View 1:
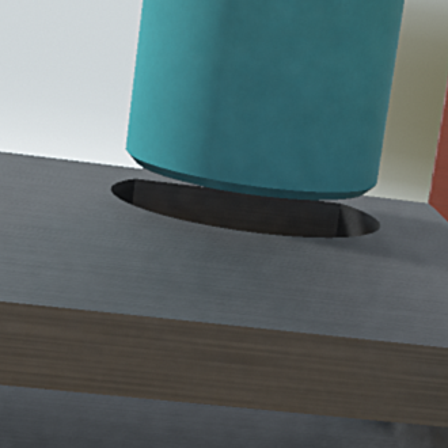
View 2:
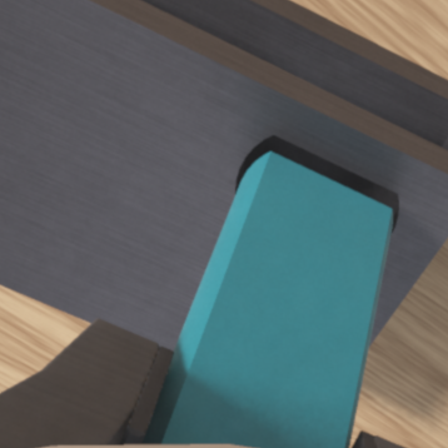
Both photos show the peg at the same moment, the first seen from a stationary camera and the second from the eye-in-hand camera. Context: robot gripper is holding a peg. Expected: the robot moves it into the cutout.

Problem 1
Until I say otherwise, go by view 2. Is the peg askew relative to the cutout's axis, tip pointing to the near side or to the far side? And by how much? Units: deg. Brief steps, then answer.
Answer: If it were straight, the peg would be seen about 37° from end-on
It's seen about 37° from end-on
Its rear end leans 37 - 37 = 0°
Answer: 0°

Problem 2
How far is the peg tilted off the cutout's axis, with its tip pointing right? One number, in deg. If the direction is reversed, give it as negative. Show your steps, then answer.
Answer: Tip at x=315, y=210
50 mm back along its center line: x=259, y=401
If it were straight, that would be at x=259, y=402
The difference has a component of 0.5 px left
At about 6.46 px/mm, that's 0.5 / 6.46 = 0.1 mm
Its rear end leans asin(0.1 / 50) = 0° that way
Answer: 0

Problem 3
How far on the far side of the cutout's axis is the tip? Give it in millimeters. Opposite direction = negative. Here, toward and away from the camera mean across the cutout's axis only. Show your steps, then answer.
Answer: View 2: tip at x=315, y=210, cutout at x=316, y=203
View 1: tip at x=250, y=174, cutout at x=246, y=205
Let g be the gap along the axis, d the offset away from view 2's camera, and s the offset to the right in view 2
s ≈ 0.2 mm
In view 2 it looks 1.4 mm out along the axis: 0.59 g + 0.81 d = 1.4
In view 1 it looks 3.8 mm out along the axis: 0.98 g - 0.17 d + 0.05 s = 3.8
Solving: g = 3.7 mm, d = -1.0 mm
Answer: -1.0

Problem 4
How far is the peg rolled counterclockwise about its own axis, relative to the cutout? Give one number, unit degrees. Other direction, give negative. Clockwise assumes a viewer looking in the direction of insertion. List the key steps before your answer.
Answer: Across its tip, its midline runs from x=249, y=180 to x=379, y=240
Matched to the cutout, that would run from x=249, y=180 to x=379, y=240
So it's rolled about 0°
Answer: 0
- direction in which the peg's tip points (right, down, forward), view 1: [-0.15, 0.96, 0.23]
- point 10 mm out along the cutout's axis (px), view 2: x=306, y=234
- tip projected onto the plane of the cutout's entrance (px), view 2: x=318, y=199
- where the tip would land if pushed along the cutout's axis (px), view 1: x=246, y=204
